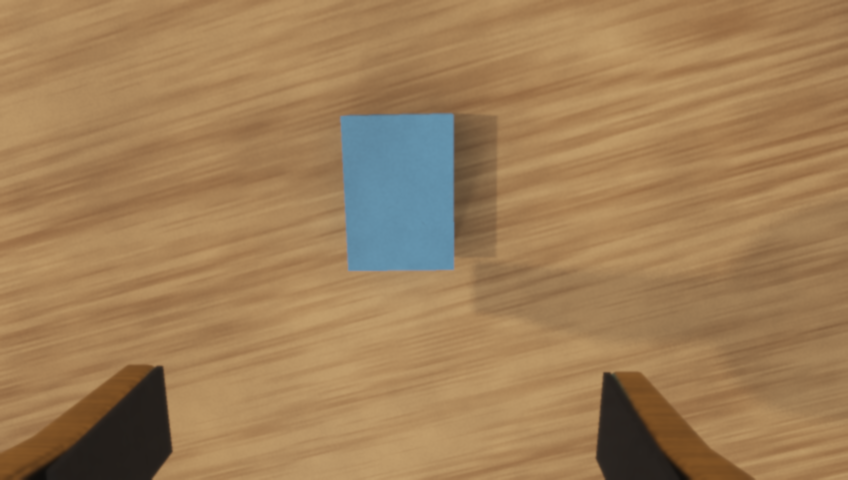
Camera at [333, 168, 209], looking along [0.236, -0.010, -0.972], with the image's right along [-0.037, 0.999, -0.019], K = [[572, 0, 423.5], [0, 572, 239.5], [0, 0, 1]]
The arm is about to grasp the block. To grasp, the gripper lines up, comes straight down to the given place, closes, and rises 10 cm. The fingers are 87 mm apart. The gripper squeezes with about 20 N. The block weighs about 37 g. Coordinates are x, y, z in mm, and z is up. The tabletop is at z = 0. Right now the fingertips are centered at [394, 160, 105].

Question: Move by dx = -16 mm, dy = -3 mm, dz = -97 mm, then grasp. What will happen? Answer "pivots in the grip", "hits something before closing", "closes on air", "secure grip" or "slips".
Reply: secure grip

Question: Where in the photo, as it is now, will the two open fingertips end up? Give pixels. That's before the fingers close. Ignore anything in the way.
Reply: [279, 228] and [520, 230]
